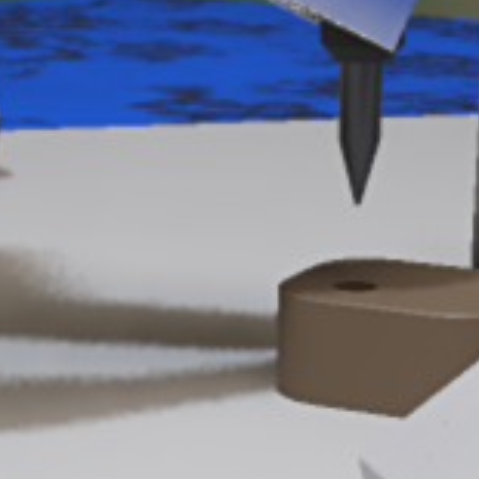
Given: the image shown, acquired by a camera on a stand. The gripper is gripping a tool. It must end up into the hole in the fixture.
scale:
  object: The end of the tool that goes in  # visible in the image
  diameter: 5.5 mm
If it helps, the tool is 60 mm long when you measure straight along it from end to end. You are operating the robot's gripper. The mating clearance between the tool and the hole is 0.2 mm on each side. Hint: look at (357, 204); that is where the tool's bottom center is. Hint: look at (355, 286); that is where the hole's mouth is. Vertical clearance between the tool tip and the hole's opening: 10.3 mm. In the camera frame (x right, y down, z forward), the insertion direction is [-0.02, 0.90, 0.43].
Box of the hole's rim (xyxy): [333, 281, 378, 291]
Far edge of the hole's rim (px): (355, 281)
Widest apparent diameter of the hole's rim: 45 px
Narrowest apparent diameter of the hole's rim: 10 px
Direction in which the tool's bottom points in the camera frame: [-0.02, 0.90, 0.43]
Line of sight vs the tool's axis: 79°
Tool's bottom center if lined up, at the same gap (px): (358, 206)
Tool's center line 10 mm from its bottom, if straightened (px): (359, 124)
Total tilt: 0°
